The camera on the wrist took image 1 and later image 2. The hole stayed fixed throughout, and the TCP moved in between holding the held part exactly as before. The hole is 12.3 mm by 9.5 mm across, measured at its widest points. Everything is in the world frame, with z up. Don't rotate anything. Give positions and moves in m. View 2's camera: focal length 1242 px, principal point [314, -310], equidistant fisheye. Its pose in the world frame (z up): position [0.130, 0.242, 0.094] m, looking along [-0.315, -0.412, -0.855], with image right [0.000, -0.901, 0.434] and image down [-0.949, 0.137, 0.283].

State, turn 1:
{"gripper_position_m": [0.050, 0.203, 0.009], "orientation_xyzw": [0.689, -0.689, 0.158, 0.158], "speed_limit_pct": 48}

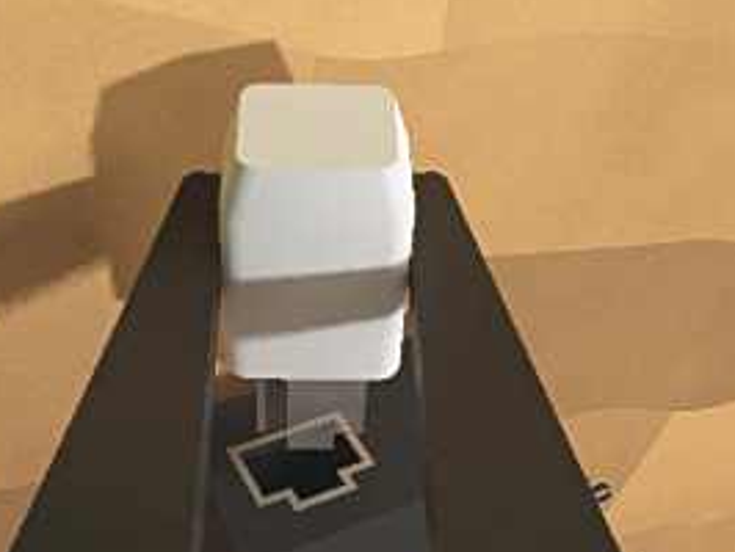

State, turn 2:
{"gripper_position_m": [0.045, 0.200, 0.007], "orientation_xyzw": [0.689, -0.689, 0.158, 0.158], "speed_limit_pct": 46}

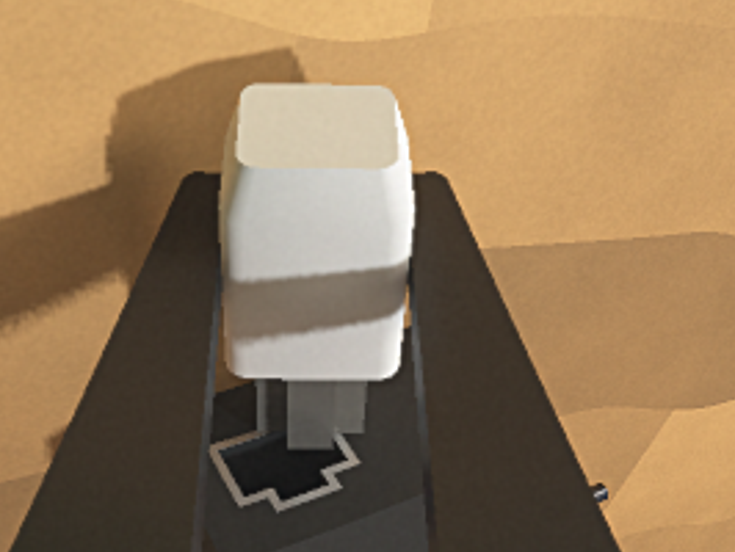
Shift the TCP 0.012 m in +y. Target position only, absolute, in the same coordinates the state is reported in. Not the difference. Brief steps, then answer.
Now at [0.045, 0.200, 0.007]
Move by [0.000, 0.012, 0.000]
x: 0.045 + 0.000 = 0.045
y: 0.200 + 0.012 = 0.212
z: 0.007 + 0.000 = 0.007
So: [0.045, 0.212, 0.007]
